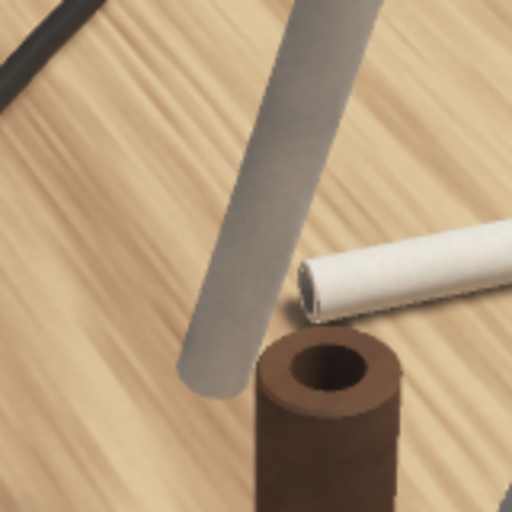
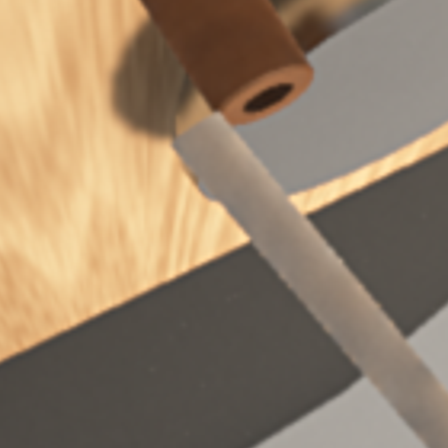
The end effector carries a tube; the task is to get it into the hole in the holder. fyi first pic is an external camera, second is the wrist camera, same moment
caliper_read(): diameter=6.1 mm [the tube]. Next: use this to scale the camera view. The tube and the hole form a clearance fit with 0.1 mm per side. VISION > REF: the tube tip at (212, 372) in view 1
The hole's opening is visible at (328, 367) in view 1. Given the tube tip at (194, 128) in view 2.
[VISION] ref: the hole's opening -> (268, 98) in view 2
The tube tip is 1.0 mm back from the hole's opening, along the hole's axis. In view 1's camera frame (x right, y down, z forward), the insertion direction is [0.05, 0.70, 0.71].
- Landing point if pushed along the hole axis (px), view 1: (212, 381)
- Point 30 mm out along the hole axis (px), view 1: (338, 50)

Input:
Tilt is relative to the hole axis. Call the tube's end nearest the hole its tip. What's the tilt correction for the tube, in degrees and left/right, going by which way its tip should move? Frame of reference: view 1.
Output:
14° right

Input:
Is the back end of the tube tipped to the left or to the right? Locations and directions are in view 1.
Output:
right
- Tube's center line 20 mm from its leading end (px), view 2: (315, 273)

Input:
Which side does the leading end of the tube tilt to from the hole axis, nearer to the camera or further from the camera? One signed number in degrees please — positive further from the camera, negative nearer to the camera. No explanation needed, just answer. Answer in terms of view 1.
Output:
6

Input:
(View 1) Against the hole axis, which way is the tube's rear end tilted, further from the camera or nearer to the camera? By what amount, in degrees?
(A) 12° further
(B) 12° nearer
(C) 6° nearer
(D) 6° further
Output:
C
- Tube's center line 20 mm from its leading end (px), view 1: (274, 189)

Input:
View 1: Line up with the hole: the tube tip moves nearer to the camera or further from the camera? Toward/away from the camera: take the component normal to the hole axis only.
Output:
Further

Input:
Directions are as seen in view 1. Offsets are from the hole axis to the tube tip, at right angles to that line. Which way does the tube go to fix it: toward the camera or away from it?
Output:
Away from the camera, 2.0 mm.

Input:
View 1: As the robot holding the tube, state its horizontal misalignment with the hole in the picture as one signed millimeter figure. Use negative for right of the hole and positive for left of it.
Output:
+9.5 mm

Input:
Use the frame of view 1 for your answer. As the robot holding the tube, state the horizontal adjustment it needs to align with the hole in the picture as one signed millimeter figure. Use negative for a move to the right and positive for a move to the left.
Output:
-9.5 mm
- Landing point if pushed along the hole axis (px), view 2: (189, 121)
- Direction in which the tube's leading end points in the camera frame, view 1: [-0.19, 0.60, 0.77]

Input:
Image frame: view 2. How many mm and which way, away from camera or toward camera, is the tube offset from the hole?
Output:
5.0 mm toward the camera.
